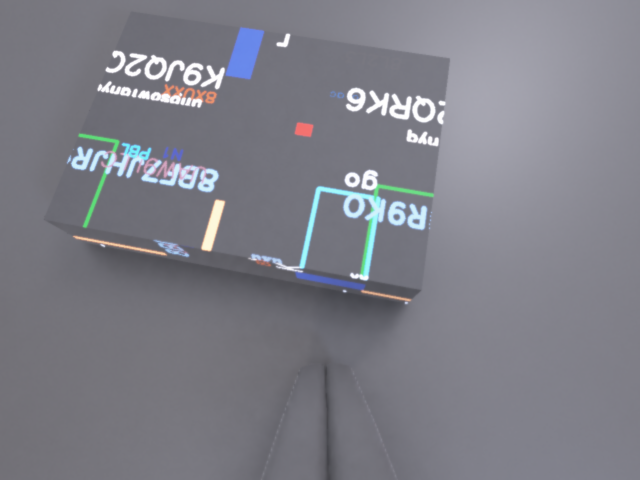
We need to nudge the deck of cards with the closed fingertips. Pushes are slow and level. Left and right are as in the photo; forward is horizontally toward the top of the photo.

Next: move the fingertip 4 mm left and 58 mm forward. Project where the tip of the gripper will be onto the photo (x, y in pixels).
(310, 157)

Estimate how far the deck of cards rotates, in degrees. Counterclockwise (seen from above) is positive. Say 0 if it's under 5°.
23
